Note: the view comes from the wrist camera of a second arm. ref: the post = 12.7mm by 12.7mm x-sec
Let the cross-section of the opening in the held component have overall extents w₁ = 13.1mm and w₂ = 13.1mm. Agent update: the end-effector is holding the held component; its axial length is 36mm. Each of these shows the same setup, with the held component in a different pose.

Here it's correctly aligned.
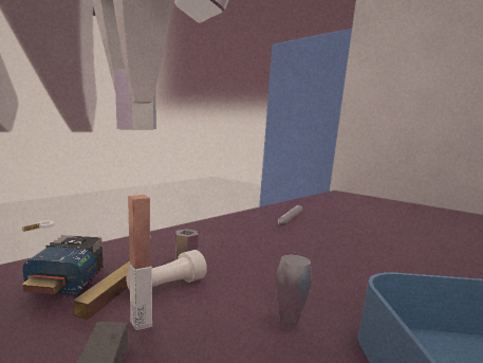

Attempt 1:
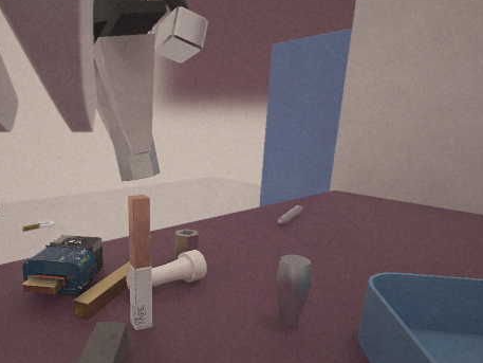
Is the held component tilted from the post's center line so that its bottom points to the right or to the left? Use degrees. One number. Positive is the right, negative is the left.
11

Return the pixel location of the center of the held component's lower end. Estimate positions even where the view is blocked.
[141, 177]

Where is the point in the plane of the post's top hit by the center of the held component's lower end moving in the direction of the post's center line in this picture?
[141, 197]

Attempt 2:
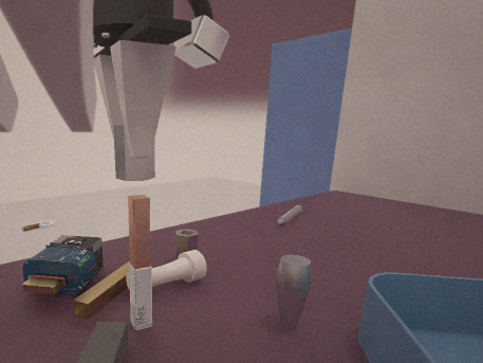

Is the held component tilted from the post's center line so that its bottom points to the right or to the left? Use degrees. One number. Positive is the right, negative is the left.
0

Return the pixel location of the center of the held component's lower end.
[135, 178]

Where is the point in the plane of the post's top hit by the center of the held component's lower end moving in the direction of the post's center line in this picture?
[136, 195]

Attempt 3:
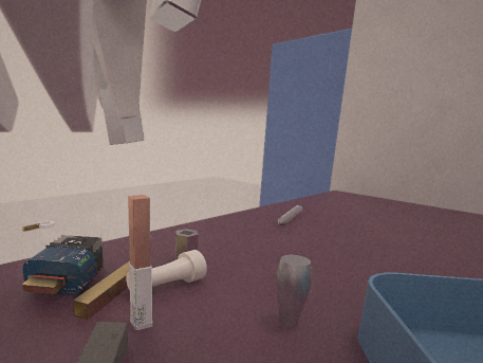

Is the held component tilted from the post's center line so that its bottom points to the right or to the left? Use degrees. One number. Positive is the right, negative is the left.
8

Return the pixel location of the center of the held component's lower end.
[127, 142]

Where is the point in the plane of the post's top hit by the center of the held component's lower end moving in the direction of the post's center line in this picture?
[129, 193]

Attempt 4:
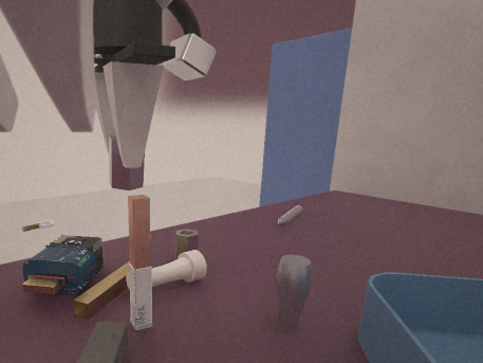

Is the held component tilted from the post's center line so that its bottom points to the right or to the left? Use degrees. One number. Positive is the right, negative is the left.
-3

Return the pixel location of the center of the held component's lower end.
[125, 184]

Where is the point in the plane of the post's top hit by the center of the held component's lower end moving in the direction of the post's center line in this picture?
[126, 190]

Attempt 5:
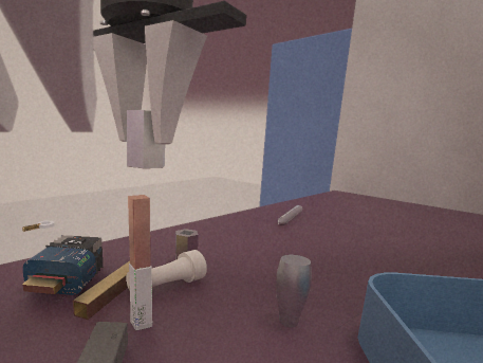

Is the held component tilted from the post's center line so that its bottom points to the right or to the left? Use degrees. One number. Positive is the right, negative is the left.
-2

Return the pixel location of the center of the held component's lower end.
[146, 166]

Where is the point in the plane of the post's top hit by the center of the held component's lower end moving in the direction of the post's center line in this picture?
[146, 197]

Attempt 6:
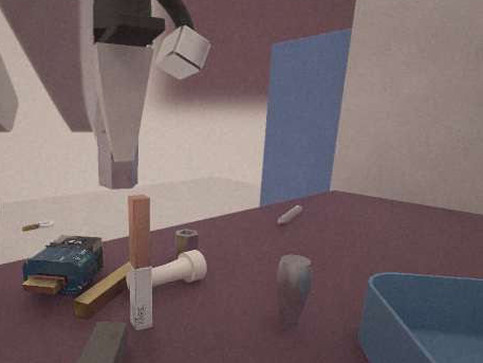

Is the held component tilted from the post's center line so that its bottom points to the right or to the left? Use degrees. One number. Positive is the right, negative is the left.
-2

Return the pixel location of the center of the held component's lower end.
[118, 184]

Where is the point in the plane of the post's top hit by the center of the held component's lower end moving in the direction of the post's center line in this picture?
[119, 196]

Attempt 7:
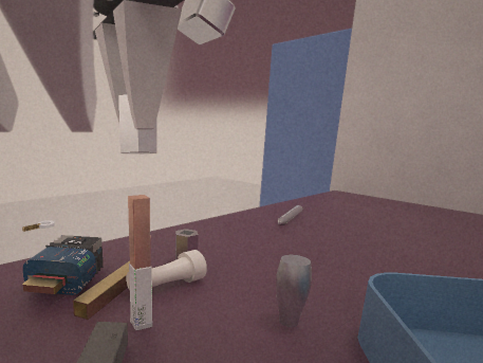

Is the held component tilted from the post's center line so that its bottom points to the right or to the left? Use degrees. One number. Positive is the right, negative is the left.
0

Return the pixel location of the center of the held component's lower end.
[139, 153]

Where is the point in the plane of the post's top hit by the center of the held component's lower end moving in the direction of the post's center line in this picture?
[140, 197]
